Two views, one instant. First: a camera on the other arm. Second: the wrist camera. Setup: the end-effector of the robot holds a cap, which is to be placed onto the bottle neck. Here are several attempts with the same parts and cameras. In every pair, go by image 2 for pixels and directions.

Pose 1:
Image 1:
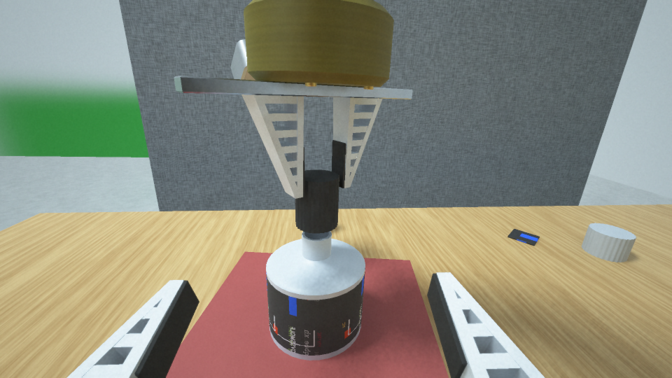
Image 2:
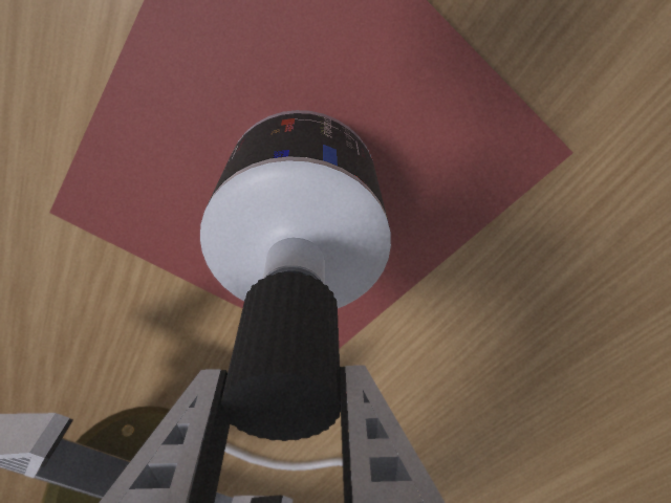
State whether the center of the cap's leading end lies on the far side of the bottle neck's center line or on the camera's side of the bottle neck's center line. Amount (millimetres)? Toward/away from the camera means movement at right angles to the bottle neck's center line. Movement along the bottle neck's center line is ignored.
0.0 mm

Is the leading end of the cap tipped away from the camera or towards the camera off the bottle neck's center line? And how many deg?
0°

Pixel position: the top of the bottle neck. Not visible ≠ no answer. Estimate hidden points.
(292, 290)

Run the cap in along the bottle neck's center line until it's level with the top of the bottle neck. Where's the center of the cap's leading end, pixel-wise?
(292, 290)

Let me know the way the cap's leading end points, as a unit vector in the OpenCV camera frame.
[-0.02, -0.58, 0.81]

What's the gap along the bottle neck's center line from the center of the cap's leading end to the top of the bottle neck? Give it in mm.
6.9 mm

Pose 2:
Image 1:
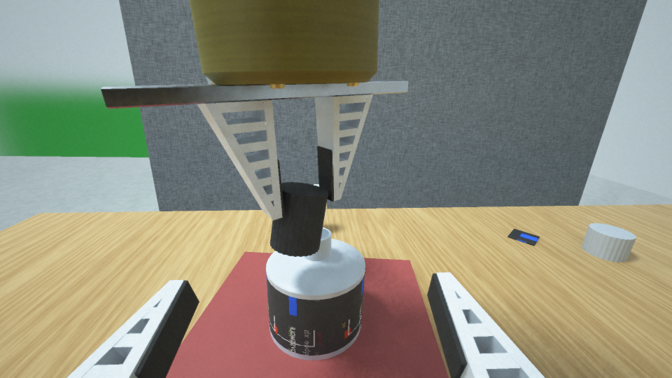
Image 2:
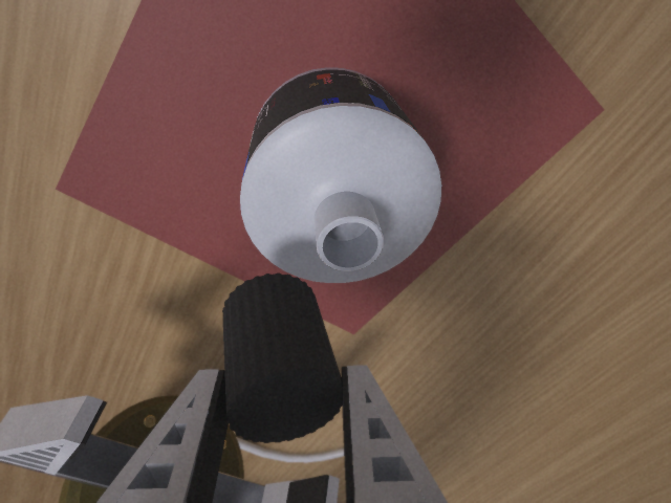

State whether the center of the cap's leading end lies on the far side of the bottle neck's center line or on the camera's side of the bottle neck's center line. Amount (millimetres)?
15.5 mm to the far side

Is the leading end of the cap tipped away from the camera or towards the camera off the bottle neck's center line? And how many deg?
0°

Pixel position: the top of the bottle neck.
(350, 245)

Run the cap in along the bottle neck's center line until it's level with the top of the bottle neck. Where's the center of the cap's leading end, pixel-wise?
(271, 293)

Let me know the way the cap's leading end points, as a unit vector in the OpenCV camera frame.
[-0.25, -0.56, 0.79]

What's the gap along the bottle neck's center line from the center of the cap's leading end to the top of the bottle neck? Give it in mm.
6.8 mm
